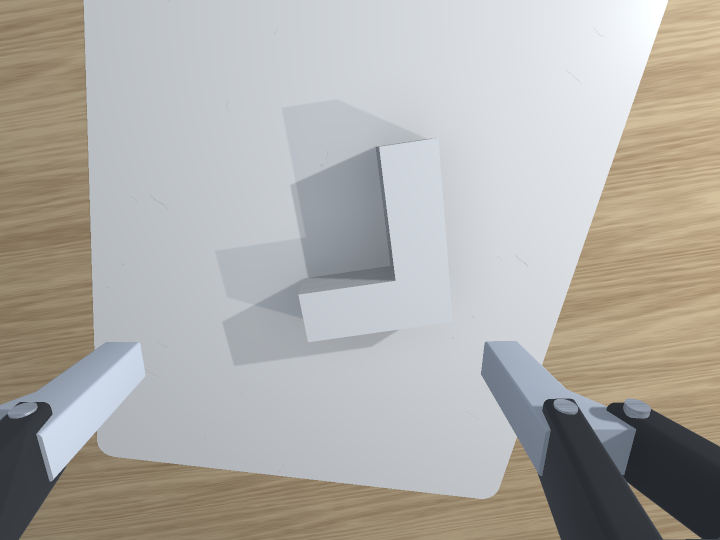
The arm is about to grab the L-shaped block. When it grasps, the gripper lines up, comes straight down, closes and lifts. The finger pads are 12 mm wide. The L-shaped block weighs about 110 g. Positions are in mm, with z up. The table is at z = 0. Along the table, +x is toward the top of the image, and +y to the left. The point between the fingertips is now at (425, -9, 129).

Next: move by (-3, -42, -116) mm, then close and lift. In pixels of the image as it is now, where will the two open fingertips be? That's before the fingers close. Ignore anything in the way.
(318, 259) and (489, 260)

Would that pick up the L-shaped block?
Yes

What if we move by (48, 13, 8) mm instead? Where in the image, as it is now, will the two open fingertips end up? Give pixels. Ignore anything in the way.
(35, 193) and (459, 197)

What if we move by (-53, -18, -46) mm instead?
(255, 411) and (477, 409)

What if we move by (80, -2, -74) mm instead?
(207, 92) and (448, 96)

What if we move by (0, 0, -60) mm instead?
(211, 288) and (439, 289)

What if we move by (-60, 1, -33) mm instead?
(203, 445) and (440, 443)

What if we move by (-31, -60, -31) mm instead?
(352, 387) and (600, 386)

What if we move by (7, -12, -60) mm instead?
(237, 273) and (466, 273)
